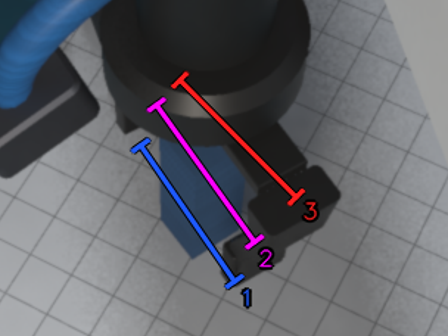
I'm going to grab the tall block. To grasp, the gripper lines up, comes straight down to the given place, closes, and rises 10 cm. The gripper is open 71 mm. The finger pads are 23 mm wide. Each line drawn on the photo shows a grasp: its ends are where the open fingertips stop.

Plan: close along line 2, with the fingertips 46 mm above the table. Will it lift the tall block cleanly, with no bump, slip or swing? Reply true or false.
true
